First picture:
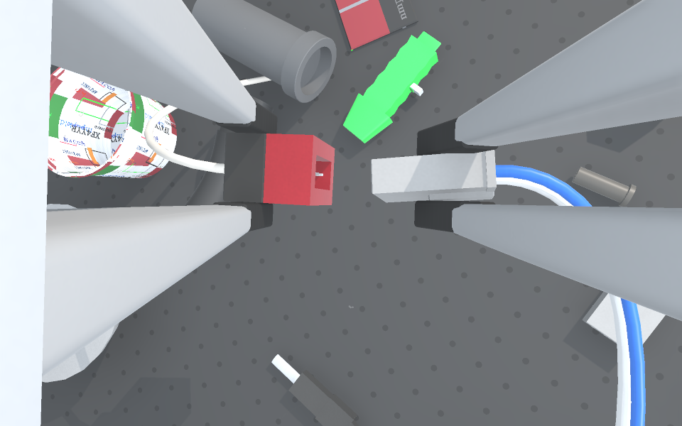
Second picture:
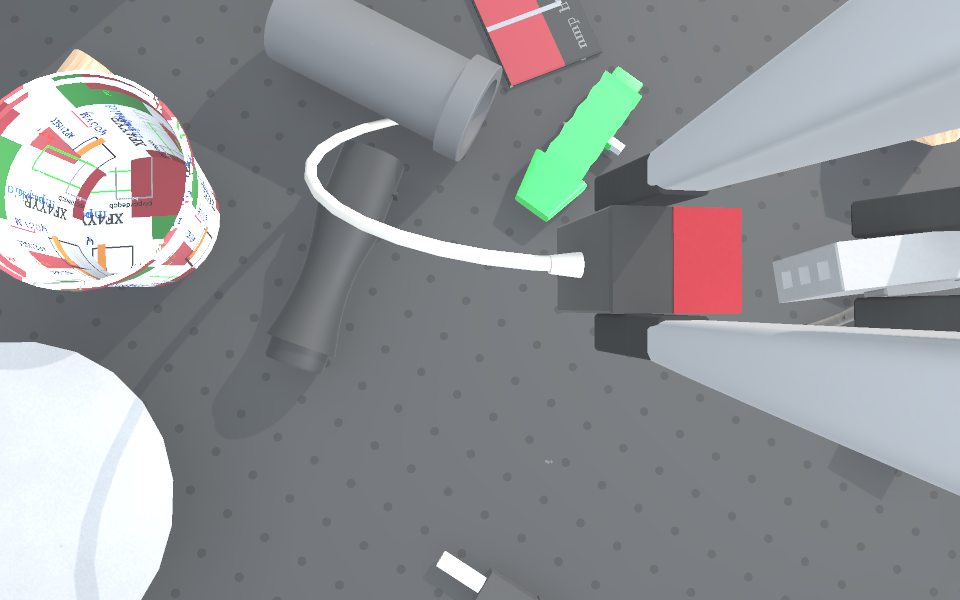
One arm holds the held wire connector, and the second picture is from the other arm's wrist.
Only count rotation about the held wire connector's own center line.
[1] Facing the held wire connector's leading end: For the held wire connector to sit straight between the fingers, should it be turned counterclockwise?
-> No
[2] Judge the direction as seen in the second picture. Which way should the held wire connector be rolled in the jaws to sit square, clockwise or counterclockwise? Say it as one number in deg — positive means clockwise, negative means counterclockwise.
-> +5
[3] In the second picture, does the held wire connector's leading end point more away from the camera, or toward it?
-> Toward
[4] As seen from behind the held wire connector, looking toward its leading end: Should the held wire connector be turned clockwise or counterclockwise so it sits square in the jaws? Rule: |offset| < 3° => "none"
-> Counterclockwise
